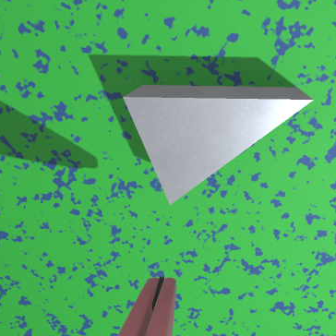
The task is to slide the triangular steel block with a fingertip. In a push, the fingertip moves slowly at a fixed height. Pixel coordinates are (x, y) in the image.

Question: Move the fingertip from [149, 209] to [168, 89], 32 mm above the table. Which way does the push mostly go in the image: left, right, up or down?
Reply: up

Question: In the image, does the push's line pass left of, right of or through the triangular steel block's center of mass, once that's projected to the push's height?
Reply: Left of it

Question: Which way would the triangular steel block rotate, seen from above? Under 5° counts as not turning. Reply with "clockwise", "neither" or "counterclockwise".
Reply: clockwise
